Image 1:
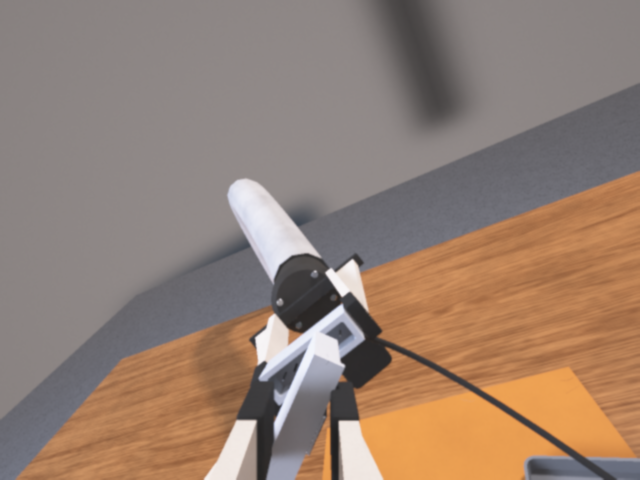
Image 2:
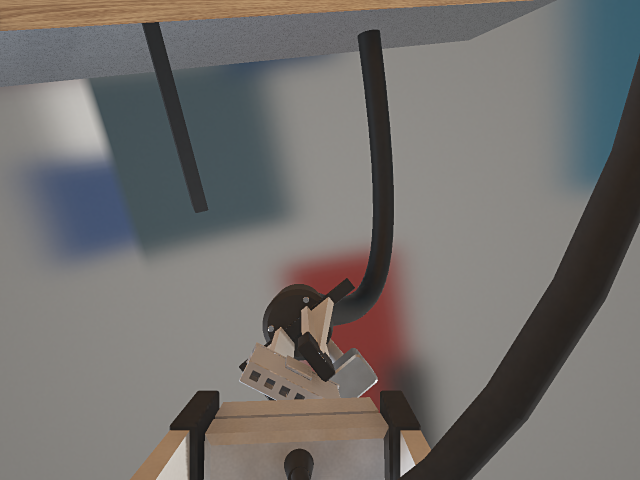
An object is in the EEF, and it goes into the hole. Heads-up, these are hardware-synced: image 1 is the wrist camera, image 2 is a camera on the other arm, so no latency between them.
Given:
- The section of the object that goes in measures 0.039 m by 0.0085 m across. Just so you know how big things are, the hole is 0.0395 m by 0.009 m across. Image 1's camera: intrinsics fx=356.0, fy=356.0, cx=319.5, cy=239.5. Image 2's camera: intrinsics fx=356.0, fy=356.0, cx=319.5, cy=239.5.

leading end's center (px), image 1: (304, 387)
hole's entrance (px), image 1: (311, 359)
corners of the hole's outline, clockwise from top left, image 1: (266, 379), (342, 320), (356, 338), (280, 397)
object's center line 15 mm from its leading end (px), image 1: (301, 408)
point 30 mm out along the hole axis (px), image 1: (303, 389)
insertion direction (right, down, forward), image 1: [0.06, 0.01, 1.00]
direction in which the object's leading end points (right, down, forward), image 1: [0.01, -0.02, 1.00]
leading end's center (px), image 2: (291, 395)
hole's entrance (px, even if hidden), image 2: (297, 423)
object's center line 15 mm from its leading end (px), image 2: (292, 381)
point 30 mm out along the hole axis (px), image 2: (296, 392)
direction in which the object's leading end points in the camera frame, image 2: [0.05, -0.06, -1.00]
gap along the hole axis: 22 mm
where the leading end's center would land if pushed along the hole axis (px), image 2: (291, 419)
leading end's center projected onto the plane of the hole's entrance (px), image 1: (309, 364)
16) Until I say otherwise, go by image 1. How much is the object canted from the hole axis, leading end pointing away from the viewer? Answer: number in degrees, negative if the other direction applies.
-1
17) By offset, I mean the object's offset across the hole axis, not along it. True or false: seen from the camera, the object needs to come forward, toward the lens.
True
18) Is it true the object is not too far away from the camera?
No
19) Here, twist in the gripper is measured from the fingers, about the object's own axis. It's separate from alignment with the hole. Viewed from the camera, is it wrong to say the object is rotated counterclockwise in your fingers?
Yes
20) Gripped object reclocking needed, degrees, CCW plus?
+24°
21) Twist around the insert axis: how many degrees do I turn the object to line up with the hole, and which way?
28°, clockwise
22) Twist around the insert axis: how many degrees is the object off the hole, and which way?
28°, counterclockwise
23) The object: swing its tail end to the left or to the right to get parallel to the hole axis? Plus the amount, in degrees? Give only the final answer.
3° left
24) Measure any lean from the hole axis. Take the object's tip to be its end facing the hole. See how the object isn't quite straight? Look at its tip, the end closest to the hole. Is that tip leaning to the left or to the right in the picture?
Left
